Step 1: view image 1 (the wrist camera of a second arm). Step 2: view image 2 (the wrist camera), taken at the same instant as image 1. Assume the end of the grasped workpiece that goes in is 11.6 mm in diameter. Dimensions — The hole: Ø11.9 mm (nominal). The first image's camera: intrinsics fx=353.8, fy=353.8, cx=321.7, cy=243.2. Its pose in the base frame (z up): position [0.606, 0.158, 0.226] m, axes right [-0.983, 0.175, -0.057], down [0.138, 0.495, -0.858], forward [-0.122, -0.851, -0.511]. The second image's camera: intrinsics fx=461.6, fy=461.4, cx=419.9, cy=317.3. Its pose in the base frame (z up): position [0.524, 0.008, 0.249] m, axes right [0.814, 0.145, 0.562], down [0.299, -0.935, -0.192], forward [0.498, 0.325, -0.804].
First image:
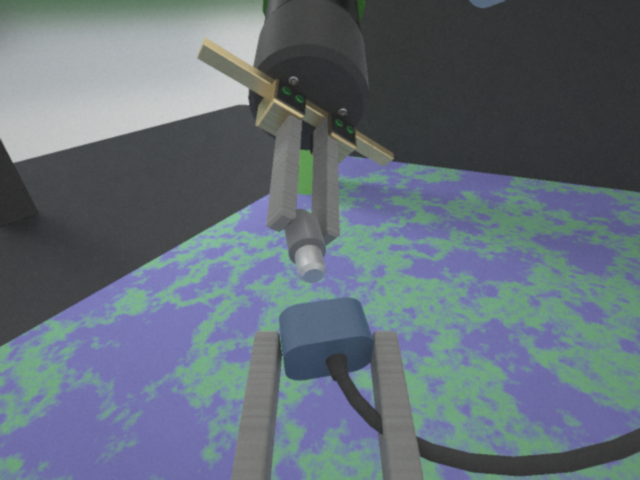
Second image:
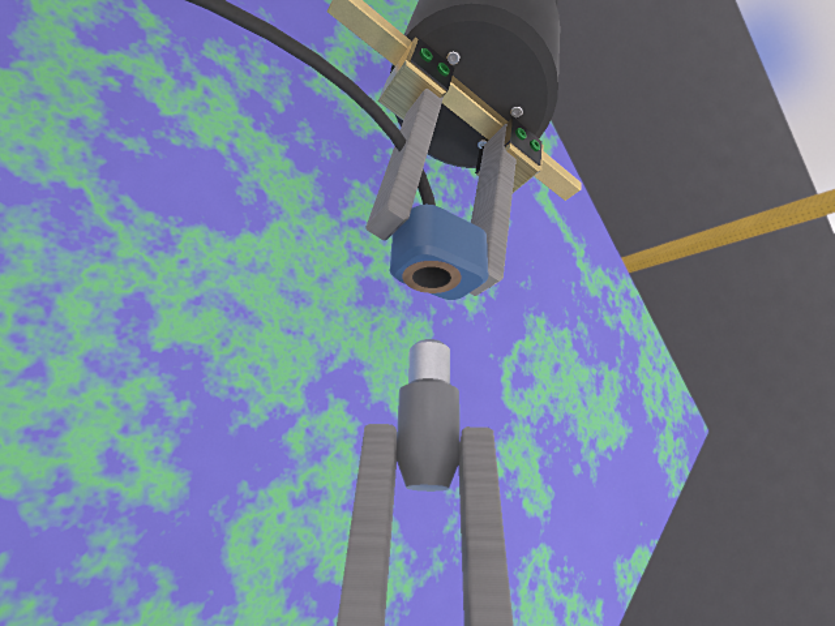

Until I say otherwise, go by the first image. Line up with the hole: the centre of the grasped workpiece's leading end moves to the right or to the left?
right
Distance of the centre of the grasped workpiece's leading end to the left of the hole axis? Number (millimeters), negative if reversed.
1.3
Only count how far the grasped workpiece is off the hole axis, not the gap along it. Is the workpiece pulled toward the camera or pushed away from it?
pushed
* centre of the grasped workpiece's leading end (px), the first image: (313, 276)
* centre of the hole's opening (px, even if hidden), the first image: (326, 317)
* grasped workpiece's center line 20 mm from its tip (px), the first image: (305, 243)
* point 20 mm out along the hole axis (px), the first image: (316, 276)
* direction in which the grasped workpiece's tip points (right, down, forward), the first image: [0.19, 0.66, -0.73]
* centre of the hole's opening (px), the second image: (431, 277)
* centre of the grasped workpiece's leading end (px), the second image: (429, 345)
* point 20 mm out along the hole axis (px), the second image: (430, 336)
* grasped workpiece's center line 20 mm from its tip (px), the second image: (428, 413)
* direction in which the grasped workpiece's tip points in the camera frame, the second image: [0.03, -0.88, 0.48]
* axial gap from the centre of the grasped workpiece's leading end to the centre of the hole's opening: 21.7 mm
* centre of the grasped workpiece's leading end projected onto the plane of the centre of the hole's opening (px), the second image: (431, 281)
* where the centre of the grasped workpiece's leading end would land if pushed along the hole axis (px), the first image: (323, 320)
